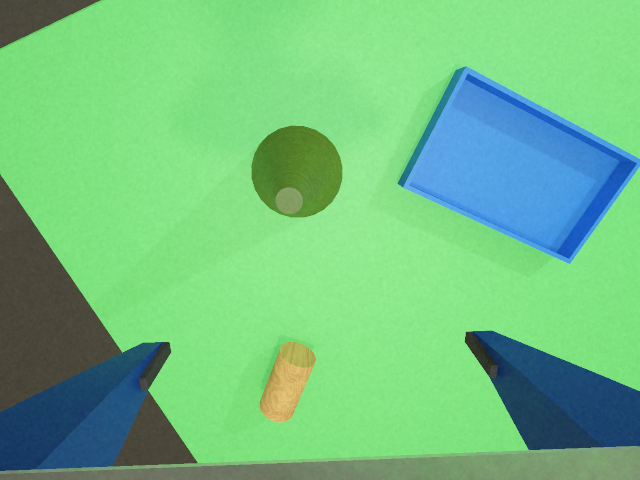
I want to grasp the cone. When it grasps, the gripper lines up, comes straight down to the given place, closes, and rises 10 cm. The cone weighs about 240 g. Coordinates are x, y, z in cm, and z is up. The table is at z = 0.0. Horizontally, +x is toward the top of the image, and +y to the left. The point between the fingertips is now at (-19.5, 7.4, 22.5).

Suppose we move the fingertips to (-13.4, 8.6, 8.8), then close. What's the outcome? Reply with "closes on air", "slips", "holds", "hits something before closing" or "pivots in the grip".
closes on air

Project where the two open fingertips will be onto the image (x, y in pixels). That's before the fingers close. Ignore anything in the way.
(221, 136) and (371, 132)

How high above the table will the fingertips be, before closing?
8.8 cm
